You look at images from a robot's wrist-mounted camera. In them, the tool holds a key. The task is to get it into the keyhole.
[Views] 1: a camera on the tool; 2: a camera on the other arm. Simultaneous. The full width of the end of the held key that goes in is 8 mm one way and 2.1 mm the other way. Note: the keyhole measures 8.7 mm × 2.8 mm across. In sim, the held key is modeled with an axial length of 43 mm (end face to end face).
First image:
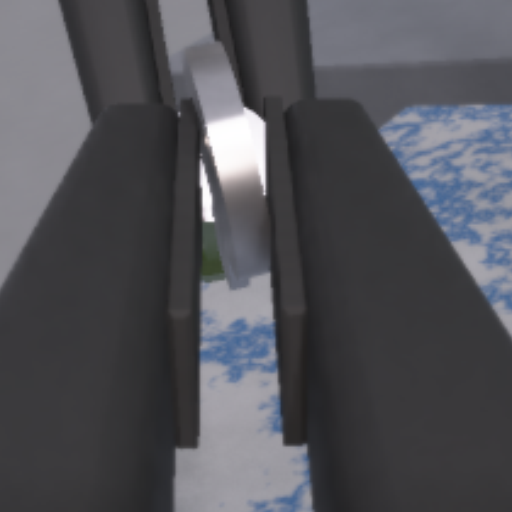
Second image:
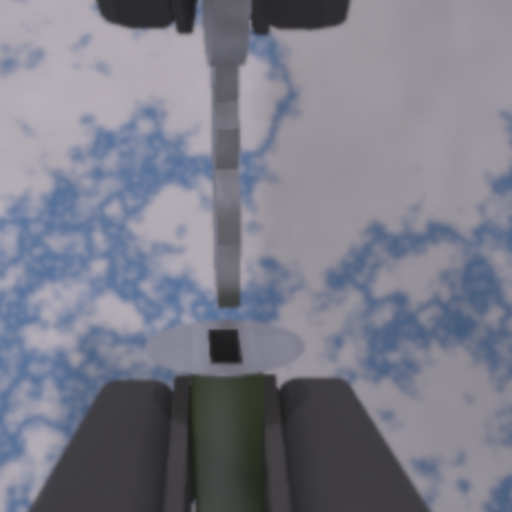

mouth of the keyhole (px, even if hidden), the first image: (215, 160)
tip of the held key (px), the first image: (231, 260)
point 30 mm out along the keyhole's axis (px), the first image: (212, 67)
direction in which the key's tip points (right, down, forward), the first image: [-0.02, 0.44, 0.90]
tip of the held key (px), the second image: (227, 303)
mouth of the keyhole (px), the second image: (224, 346)
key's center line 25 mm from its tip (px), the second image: (224, 45)
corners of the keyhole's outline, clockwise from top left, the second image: (207, 330), (238, 329), (243, 363), (210, 364)
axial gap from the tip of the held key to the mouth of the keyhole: 0 mm
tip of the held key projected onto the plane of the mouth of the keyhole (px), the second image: (227, 305)
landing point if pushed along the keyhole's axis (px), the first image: (231, 260)
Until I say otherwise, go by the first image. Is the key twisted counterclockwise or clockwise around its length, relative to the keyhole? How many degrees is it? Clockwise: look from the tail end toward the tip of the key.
counterclockwise, 2°
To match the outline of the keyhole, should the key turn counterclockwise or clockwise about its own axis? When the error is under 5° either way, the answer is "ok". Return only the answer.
ok
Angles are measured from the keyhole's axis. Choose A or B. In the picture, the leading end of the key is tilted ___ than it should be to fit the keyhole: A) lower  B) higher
A
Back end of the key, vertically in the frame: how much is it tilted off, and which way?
3°, up
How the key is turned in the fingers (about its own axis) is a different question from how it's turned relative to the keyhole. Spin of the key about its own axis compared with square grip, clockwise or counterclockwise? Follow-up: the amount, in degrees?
counterclockwise, 13°
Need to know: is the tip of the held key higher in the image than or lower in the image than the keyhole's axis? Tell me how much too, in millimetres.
lower, 11 mm
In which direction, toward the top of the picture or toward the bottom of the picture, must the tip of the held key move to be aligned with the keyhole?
up
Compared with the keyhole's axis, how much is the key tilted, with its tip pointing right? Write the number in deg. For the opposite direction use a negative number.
1
